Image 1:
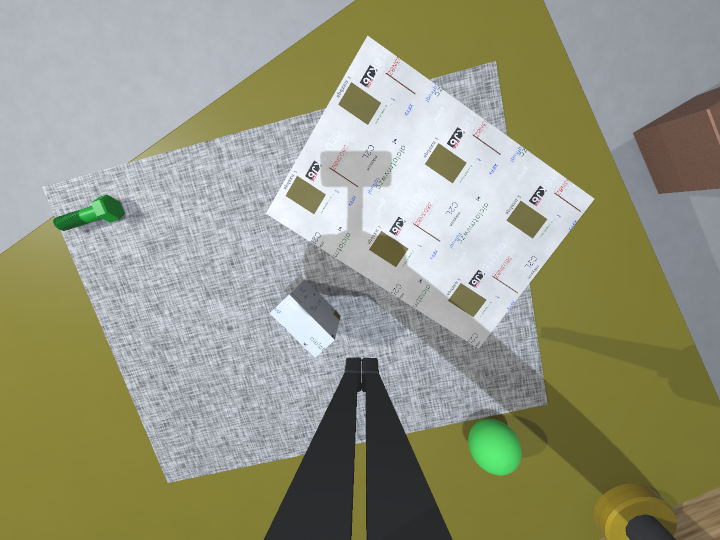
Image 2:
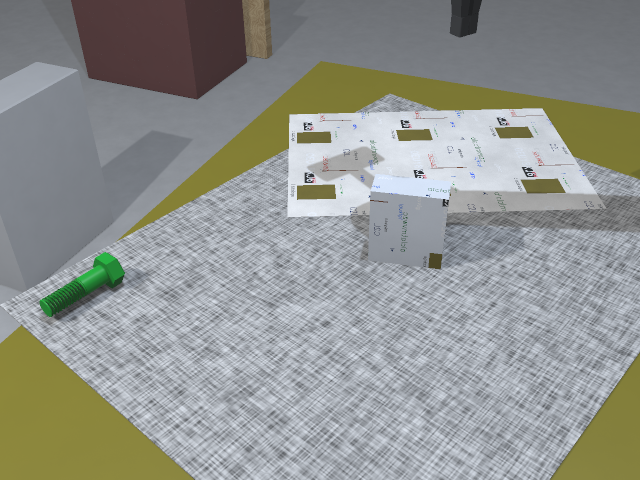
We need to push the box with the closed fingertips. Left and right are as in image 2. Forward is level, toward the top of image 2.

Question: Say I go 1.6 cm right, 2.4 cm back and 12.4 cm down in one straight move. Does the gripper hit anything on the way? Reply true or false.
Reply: false
